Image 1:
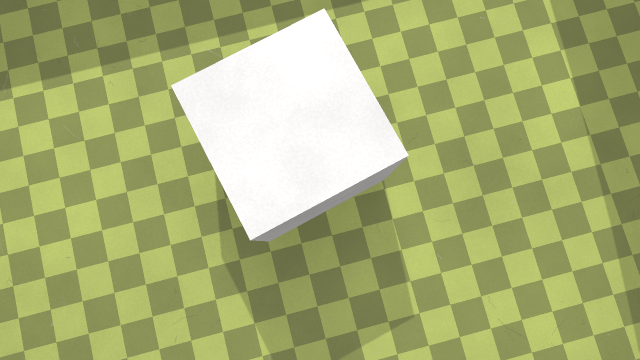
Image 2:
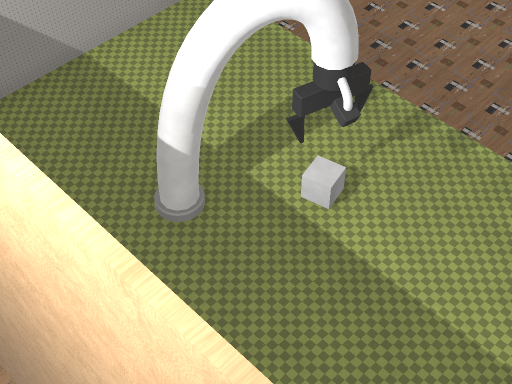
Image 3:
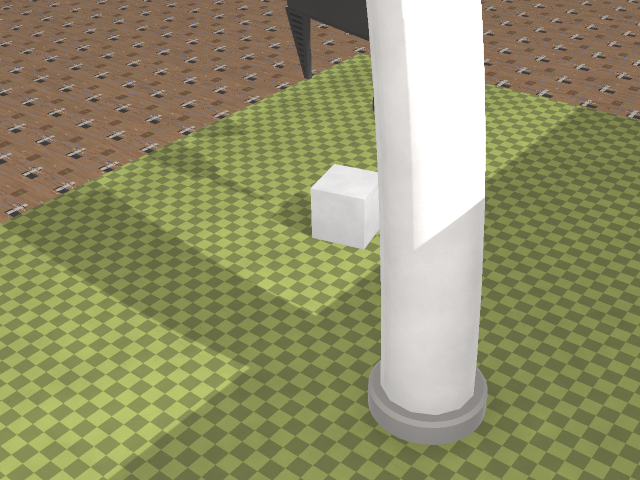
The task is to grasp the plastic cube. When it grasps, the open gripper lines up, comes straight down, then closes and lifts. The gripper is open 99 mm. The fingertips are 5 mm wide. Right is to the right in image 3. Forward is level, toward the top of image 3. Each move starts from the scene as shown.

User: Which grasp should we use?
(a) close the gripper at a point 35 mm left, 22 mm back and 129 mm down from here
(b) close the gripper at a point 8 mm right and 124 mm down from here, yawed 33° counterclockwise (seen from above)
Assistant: (b)

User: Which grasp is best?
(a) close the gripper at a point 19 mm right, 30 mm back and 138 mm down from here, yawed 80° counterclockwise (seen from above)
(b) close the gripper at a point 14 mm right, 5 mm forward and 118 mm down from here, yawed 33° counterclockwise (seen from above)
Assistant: (b)

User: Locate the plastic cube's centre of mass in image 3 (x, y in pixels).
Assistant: [348, 205]
